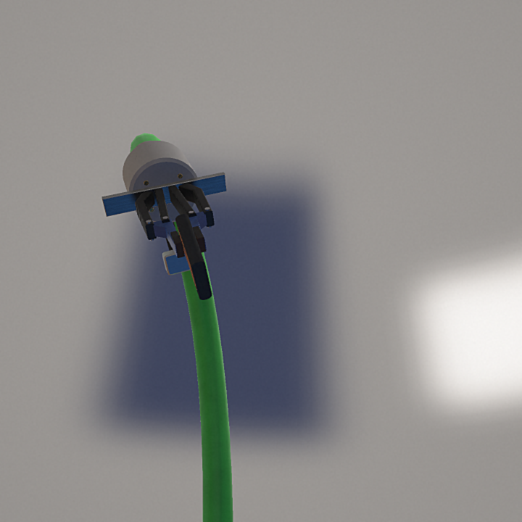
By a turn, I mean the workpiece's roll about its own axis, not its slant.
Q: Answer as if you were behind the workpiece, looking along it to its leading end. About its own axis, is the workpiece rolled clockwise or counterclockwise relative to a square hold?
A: clockwise
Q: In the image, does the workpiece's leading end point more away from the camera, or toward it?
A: toward
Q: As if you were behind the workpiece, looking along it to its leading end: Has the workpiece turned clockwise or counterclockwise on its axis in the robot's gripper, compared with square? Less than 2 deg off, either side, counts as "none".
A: clockwise
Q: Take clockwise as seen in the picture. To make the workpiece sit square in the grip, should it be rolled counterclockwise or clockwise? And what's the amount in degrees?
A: clockwise, 5.7 deg
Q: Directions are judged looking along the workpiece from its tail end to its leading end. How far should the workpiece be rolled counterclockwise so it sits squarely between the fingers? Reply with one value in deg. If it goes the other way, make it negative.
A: 5.7
